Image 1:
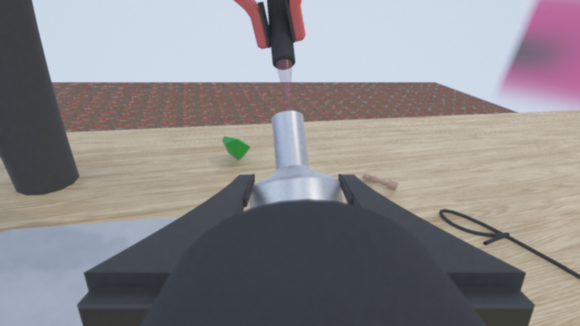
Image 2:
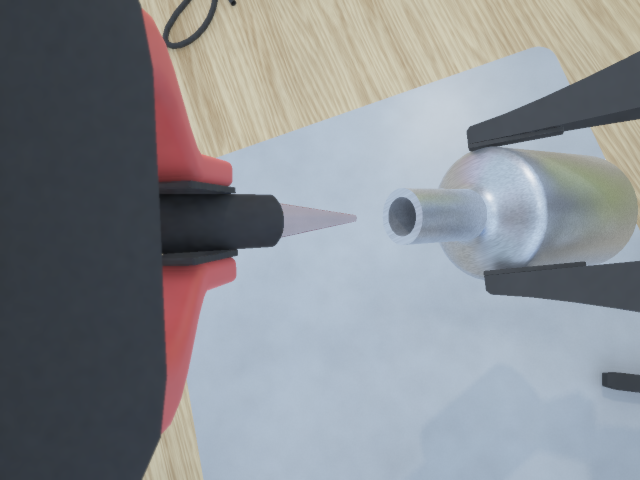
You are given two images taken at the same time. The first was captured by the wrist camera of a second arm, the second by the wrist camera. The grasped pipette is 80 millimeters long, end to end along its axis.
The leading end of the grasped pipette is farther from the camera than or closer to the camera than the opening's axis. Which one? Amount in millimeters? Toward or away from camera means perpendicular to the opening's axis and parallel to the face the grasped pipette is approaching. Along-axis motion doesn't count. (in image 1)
Farther, 8 mm

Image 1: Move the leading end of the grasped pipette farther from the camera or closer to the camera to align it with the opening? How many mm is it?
Closer, 8 mm

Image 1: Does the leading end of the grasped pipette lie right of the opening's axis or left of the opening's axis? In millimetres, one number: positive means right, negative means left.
1

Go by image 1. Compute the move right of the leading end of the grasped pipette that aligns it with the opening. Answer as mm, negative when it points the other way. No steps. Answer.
-1

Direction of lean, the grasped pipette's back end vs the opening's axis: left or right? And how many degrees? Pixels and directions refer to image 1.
0°

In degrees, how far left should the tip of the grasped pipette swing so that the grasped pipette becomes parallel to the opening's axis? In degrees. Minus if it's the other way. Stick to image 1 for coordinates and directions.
0
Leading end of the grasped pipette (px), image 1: (288, 105)
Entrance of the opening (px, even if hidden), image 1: (287, 118)
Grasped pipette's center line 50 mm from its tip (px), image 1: (280, 32)
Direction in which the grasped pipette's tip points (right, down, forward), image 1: [0.09, 0.96, -0.27]
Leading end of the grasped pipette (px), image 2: (354, 218)
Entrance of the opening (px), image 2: (401, 216)
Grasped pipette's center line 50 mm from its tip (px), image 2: (190, 223)
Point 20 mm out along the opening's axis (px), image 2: (347, 218)
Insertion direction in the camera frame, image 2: [0.83, -0.04, 0.56]
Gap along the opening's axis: 11 mm
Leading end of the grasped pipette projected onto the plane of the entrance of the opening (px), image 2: (383, 217)
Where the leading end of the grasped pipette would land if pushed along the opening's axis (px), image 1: (290, 123)
